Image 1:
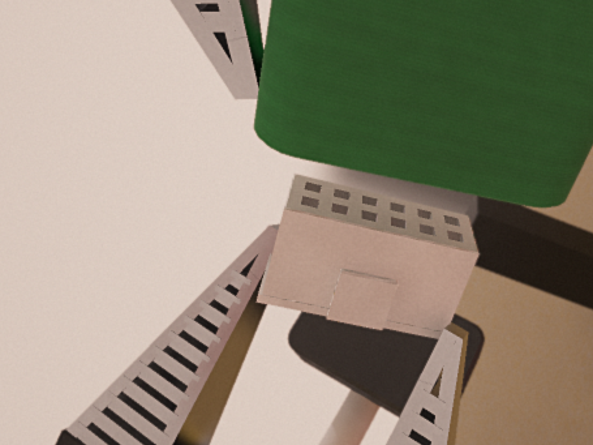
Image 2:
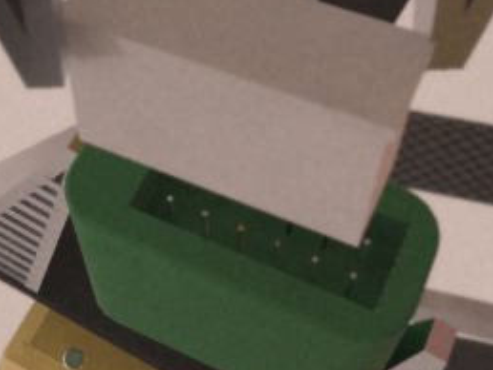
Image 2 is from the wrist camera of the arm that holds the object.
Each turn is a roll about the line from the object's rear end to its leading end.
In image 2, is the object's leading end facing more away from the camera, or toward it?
away

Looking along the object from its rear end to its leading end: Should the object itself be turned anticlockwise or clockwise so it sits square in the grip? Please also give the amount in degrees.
anticlockwise, 28°

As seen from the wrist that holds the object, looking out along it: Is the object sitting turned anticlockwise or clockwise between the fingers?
clockwise

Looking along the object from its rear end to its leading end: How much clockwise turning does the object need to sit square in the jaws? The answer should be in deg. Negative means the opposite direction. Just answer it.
-28

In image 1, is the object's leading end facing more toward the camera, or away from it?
toward
